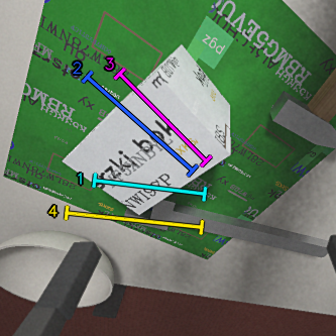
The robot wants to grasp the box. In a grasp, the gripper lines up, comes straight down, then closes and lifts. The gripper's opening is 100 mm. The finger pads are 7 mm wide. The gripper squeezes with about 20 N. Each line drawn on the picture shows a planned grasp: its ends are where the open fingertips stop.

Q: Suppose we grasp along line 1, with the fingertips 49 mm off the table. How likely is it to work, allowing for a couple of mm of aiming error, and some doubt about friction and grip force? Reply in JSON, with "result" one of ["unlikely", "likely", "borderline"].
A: {"result": "unlikely"}
